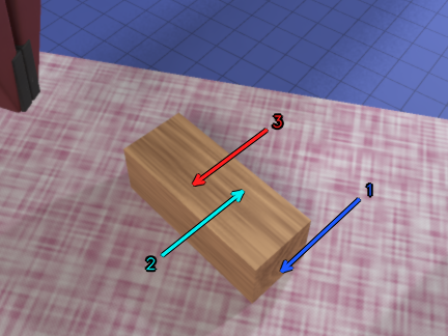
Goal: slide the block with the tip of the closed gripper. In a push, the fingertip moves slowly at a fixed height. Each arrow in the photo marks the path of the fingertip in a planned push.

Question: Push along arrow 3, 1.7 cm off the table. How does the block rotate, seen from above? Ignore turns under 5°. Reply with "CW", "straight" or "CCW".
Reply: CCW
